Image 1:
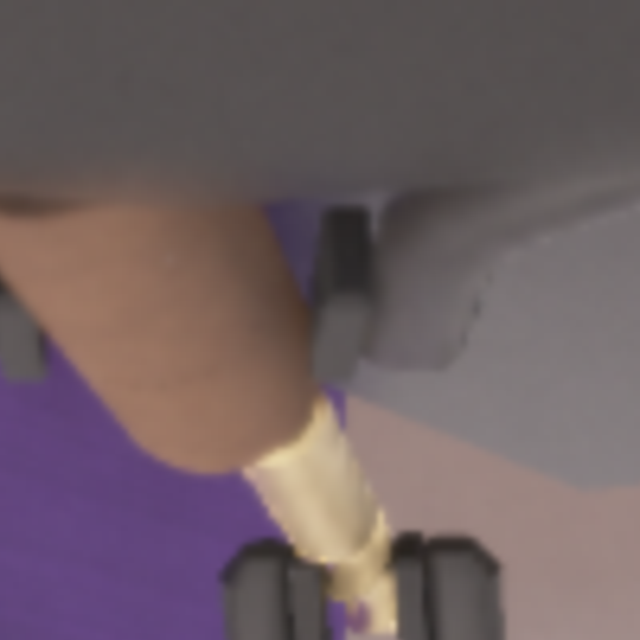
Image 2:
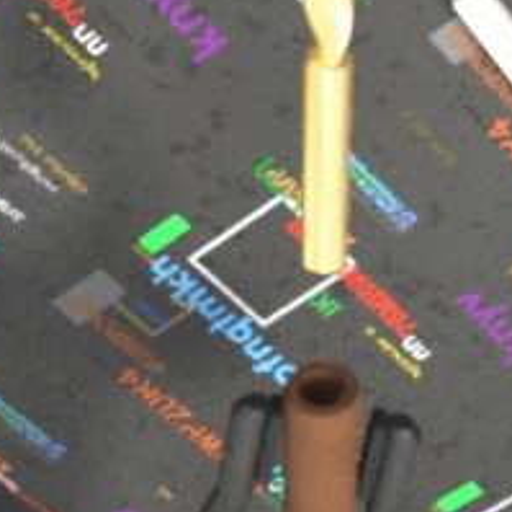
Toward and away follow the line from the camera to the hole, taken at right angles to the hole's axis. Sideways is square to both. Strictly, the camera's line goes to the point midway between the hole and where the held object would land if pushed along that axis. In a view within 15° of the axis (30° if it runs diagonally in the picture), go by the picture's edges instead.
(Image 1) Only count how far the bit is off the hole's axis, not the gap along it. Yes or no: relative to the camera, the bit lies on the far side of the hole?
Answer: Yes
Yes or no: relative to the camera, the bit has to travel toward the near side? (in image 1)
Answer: Yes
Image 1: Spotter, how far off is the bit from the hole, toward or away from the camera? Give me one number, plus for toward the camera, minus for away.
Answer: -2.2 mm
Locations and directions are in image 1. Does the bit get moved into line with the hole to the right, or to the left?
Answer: left
